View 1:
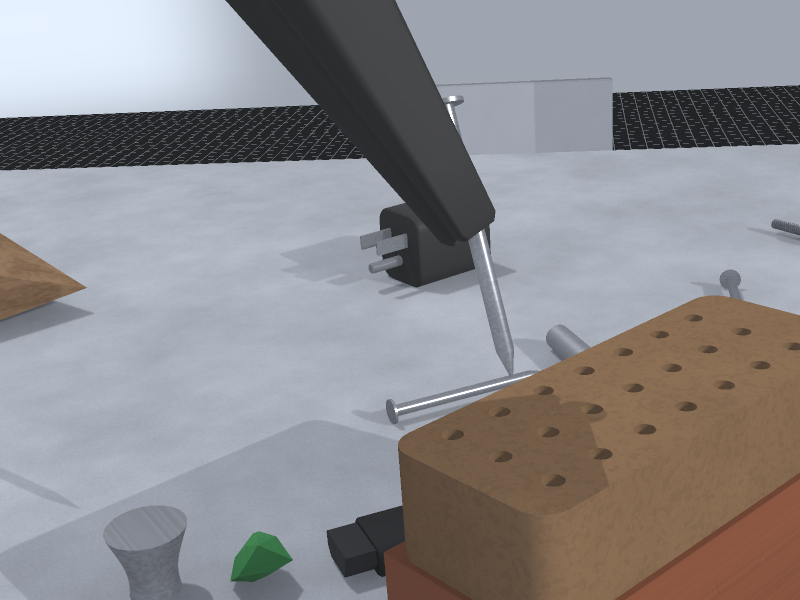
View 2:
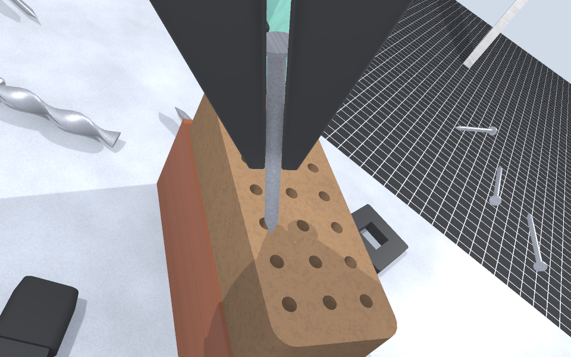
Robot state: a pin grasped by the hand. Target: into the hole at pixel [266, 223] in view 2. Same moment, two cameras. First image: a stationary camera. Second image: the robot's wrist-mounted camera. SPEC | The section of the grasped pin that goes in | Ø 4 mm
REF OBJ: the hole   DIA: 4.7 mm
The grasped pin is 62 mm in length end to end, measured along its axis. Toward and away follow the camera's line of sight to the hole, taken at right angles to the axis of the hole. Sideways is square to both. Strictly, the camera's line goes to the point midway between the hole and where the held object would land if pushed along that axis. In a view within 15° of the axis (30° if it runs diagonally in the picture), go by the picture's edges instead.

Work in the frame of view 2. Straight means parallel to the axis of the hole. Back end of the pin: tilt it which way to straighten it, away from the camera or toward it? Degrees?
Away from the camera, 11.4°
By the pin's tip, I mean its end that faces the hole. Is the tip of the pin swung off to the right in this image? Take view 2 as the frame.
Yes.
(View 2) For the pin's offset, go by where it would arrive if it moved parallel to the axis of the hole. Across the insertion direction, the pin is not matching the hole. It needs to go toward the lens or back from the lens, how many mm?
Back from the lens, 7.0 mm.
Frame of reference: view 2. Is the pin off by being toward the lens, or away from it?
Toward the lens, 7.0 mm.
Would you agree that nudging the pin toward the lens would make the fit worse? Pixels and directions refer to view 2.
Yes
